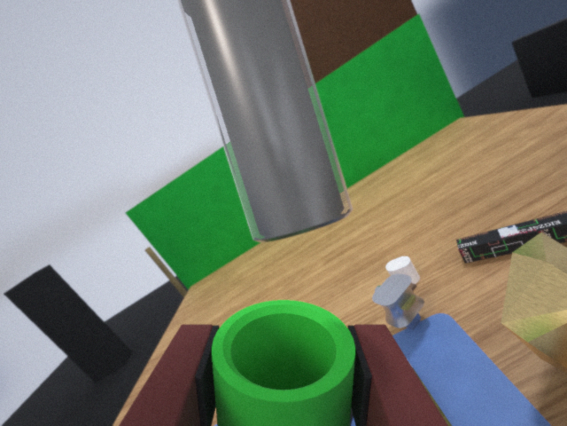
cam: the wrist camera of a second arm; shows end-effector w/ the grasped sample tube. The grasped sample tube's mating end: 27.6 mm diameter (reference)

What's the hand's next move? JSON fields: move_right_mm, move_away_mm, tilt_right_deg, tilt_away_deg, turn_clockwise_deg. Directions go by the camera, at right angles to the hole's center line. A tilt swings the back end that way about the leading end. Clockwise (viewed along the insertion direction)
{"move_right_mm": -5.1, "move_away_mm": -5.5, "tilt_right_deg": 18, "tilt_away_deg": -12, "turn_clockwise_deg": 0}
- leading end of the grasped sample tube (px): (303, 227)
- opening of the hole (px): (283, 338)
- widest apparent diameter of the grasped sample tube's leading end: 93 px
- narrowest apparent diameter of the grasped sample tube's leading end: 10 px
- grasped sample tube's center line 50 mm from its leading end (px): (247, 46)
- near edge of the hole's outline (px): (281, 382)
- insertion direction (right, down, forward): [0.00, 0.97, 0.25]
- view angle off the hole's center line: 51.1°
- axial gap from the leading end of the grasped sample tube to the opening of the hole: 30.7 mm
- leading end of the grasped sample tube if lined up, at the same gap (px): (283, 233)
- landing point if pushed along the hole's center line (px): (301, 326)
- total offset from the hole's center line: 7.5 mm
